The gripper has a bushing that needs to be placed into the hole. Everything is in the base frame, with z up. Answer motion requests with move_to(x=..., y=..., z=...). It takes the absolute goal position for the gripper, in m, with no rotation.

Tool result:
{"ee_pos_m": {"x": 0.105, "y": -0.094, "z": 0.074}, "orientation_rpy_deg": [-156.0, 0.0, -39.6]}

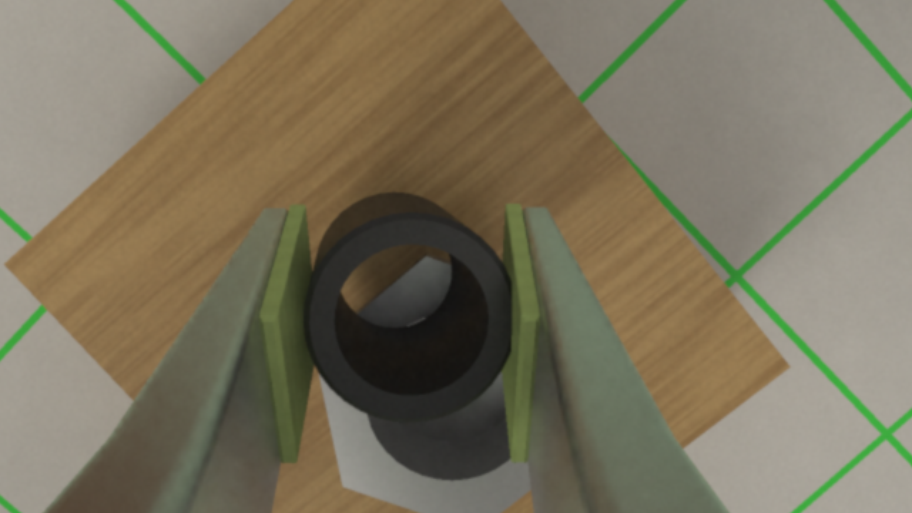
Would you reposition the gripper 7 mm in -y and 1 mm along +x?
move_to(x=0.106, y=-0.101, z=0.074)
